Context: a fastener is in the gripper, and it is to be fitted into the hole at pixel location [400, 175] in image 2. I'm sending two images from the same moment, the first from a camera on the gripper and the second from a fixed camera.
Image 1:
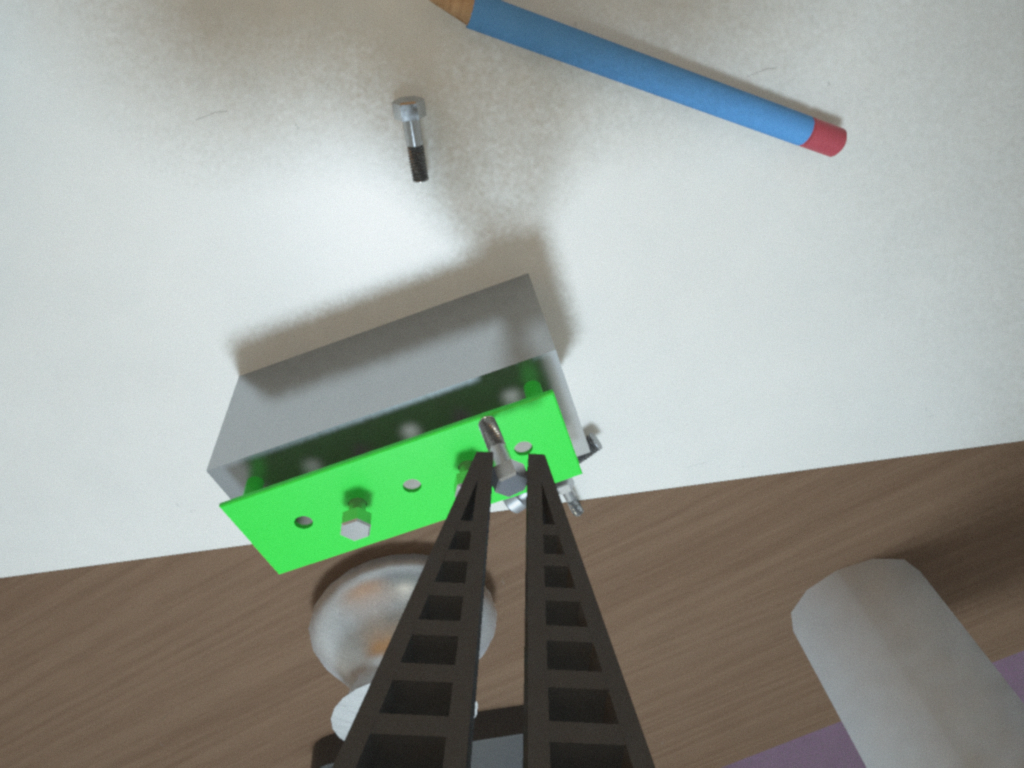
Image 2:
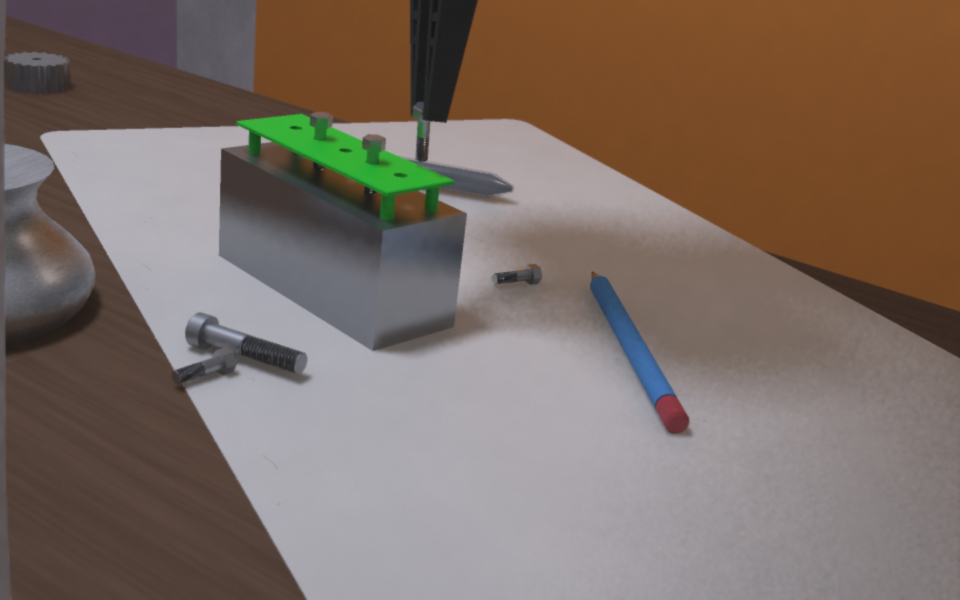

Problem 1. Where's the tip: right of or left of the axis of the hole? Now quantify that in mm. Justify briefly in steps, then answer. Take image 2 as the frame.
Tip at (421, 159), hole at (400, 175)
Gap along the axis ≈ 2.6 mm
Pushed straight in, it lands at (420, 165)
Its miss has a component of 19.3 px right
Scale that way ≈ 2.66 px/mm
Offset = 19.3 / 2.66 = 7.3 mm
Answer: 7.3 mm right

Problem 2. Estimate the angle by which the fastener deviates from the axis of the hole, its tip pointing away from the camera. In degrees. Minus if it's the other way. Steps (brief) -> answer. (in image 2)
If it were straight, the fastener would be seen about 73° from end-on
It's seen about 62° from end-on
Its tail end leans 73 - 62 = 11° towards the camera, so its tip points away from the camera
Answer: +11

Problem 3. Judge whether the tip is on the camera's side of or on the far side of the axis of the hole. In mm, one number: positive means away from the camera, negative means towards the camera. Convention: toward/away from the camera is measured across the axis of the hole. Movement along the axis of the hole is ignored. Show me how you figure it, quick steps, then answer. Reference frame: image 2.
Image 2: tip at (421, 159), hole at (400, 175)
Image 1: tip at (486, 422), hole at (523, 448)
Let g be the gap along the axis, d the offset away from image 2's camera, and s the offset to the right in image 2
s ≈ 7.3 mm
In image 2 it looks 6.8 mm out along the axis: 0.95 g + 0.3 d = 6.8
In image 1 it looks -7.8 mm across the axis (right is positive): -0.82 d + 0.57 s = -7.8
Solving: g = 2.6 mm, d = 14.6 mm
Answer: +14.6
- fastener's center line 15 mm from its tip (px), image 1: (503, 463)
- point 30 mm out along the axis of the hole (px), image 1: (542, 530)
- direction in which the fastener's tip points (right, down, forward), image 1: [-0.30, -0.64, 0.71]
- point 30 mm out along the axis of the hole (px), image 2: (407, 95)
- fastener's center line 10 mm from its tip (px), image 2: (423, 135)
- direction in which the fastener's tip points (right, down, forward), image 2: [-0.09, 0.81, 0.57]
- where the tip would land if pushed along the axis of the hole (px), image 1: (485, 416)

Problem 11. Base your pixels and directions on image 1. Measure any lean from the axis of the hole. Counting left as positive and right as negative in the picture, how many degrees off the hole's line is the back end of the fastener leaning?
-9°
